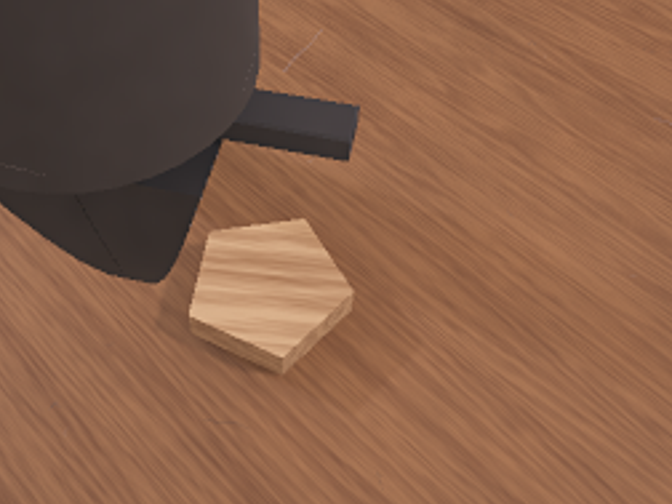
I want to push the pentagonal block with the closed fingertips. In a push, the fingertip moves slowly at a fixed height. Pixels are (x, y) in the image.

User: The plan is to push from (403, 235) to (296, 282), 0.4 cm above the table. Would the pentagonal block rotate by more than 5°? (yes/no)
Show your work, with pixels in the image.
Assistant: In the image, it goes mostly left.
The center of mass is at (267, 290).
The push's line passes through the center of mass.
Pushing left, through the center of mass, slides it with almost no turn.
Answer: no
